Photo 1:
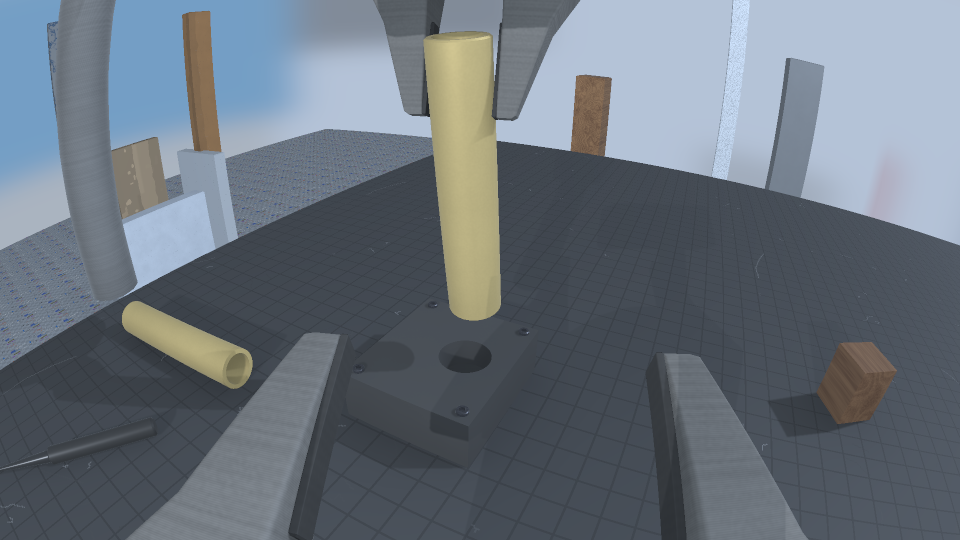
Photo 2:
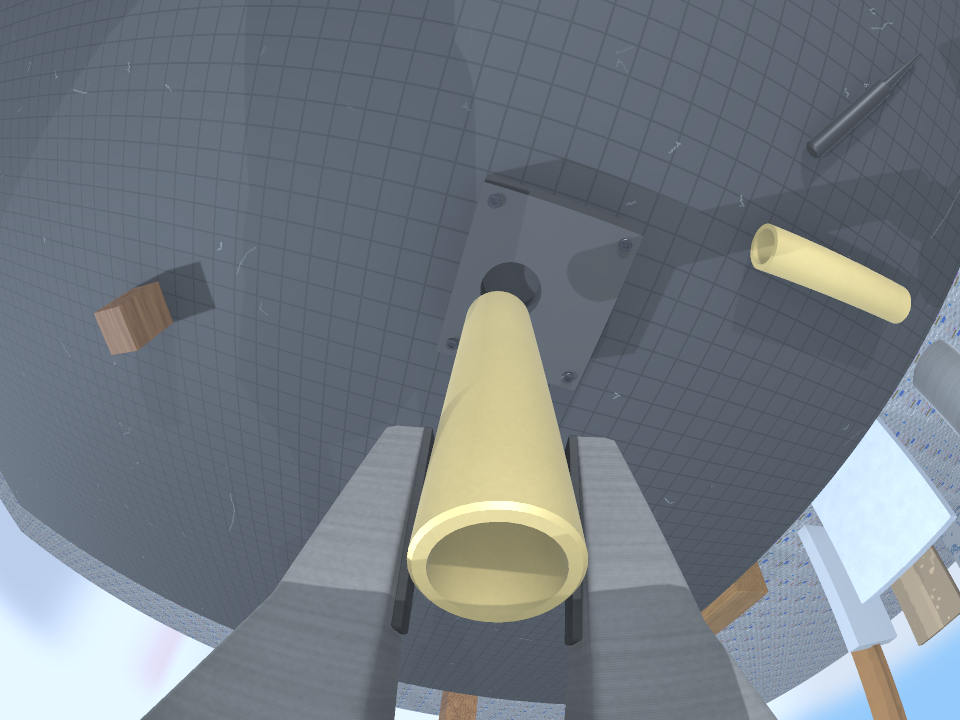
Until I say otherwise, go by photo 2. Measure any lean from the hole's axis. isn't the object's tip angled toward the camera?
no
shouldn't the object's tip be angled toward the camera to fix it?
yes
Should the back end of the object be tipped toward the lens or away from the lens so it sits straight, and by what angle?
Away from the lens, 10°
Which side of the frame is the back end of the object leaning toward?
Right
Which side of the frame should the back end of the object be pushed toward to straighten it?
Left
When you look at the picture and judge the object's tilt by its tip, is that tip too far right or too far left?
The tip is too far left.
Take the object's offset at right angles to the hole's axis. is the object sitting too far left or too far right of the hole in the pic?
too far left
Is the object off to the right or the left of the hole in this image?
The left
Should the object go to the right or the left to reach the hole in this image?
The right
